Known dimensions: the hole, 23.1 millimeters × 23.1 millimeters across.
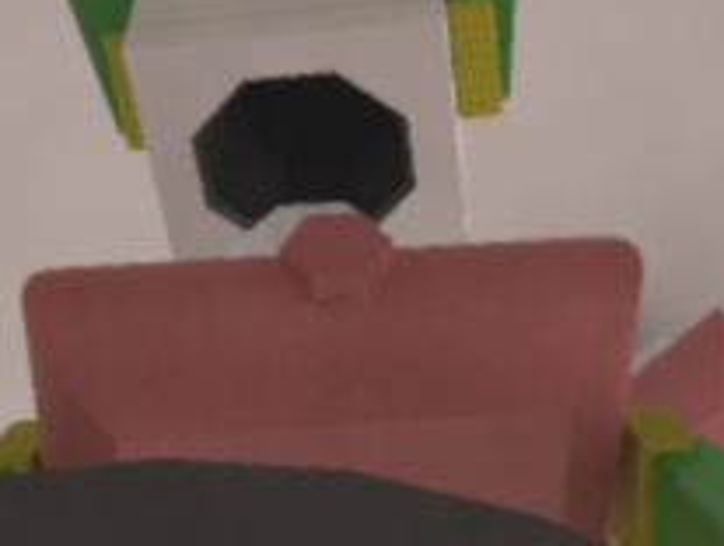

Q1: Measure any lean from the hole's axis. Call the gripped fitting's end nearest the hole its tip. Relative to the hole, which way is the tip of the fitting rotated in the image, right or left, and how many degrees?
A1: Left, 5.9 degrees
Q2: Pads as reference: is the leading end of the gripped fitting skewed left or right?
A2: left
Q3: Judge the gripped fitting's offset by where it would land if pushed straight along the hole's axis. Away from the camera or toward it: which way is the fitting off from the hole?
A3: away
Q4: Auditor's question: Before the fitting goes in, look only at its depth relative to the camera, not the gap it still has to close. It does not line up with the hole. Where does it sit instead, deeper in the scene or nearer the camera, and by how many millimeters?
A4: Deeper in the scene, 9 mm
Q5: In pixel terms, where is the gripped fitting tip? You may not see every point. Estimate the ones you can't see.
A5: (312, 266)
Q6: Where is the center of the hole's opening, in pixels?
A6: (304, 163)
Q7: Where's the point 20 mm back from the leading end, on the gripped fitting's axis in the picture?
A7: (325, 390)
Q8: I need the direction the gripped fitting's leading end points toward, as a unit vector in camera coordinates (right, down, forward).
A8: [-0.12, -0.54, 0.83]
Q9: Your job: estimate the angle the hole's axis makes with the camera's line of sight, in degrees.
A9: 37.8
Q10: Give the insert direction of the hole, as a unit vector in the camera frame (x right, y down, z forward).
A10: [-0.02, -0.55, 0.83]
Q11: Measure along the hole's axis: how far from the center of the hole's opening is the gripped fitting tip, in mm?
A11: 8 mm
